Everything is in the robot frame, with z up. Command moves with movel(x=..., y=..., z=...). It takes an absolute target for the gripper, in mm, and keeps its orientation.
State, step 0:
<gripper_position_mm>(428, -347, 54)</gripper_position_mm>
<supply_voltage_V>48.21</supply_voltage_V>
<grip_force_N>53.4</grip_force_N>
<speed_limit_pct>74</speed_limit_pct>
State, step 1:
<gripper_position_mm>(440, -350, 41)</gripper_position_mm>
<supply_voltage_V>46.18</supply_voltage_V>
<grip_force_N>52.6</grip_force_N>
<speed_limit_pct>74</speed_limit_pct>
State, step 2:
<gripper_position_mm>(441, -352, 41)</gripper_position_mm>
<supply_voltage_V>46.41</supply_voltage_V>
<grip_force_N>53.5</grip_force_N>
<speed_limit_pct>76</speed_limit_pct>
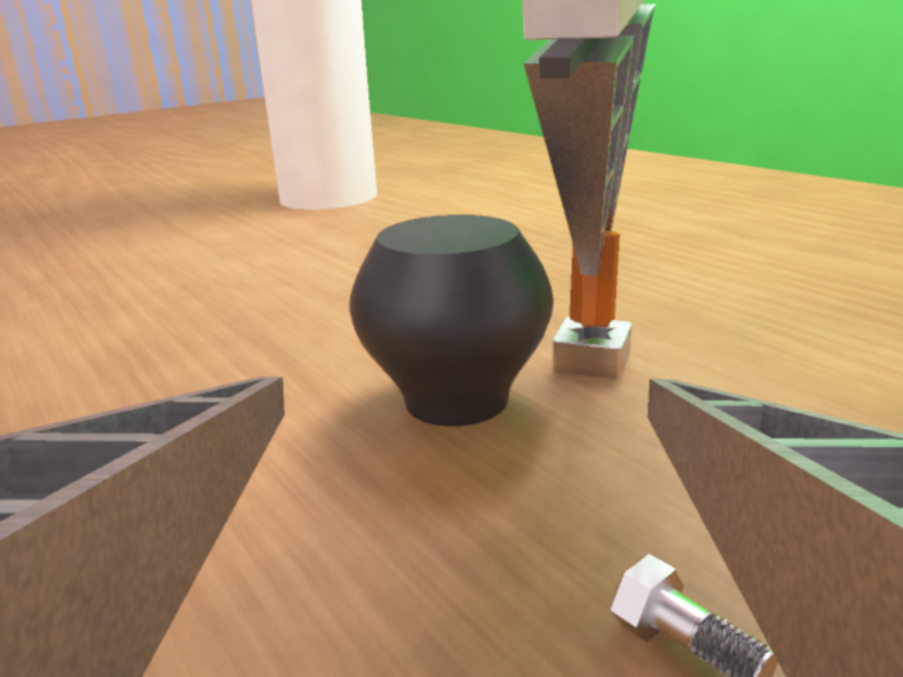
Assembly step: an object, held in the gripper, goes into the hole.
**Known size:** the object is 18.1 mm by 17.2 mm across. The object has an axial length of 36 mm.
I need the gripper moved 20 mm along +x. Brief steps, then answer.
Now at (441, -352, 41)
Move by (20, 0, 0)
x: 441 + 20 = 461
y: -352 + 0 = -352
z: 41 + 0 = 41
Answer: movel(x=461, y=-352, z=41)
